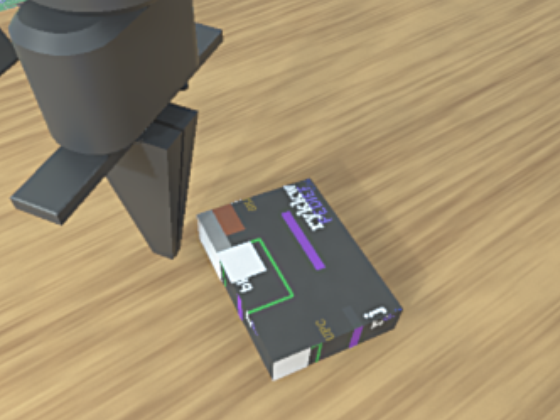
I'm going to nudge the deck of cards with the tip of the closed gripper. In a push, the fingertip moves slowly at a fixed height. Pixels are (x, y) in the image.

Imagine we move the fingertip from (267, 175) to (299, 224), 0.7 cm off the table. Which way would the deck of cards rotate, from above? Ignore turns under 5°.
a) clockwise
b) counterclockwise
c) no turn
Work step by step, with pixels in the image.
In the image, it goes mostly down.
The center of mass is at (293, 270).
The push's line passes right of the center of mass.
Pushing down, right of the center of mass, turns it clockwise.
Answer: a
